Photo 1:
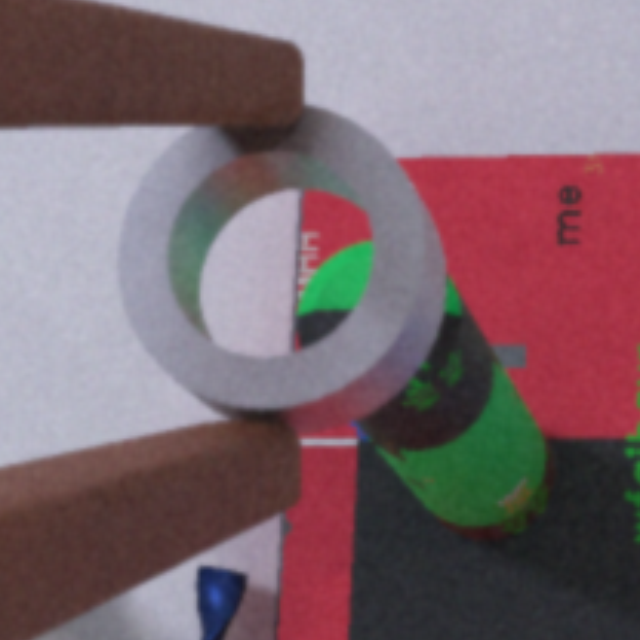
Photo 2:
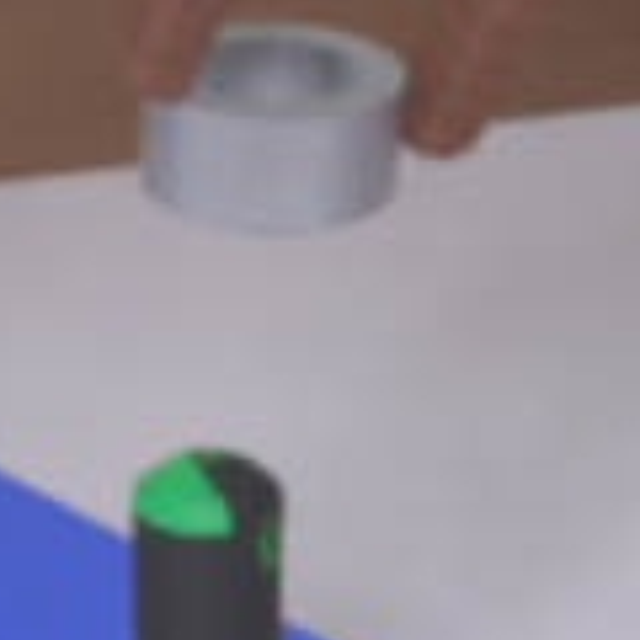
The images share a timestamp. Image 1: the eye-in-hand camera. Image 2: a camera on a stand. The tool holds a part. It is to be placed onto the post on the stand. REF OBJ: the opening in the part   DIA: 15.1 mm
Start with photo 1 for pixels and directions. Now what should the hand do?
Tilt the part's back end 3 degrees toward the top of the picture, pivoting on its leading end. Move the part 5.7 mm toward the top of the picture. Then slide it straight on.
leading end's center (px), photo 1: (298, 286)
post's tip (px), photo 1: (373, 313)
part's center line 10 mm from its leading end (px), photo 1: (270, 254)
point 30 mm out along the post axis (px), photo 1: (296, 206)
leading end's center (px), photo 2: (267, 183)
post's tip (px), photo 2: (207, 475)
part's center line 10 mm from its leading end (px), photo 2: (273, 73)
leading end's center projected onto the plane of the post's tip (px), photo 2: (264, 464)
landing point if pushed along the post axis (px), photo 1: (370, 379)

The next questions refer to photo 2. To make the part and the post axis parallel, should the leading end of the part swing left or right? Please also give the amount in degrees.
right, 2 degrees
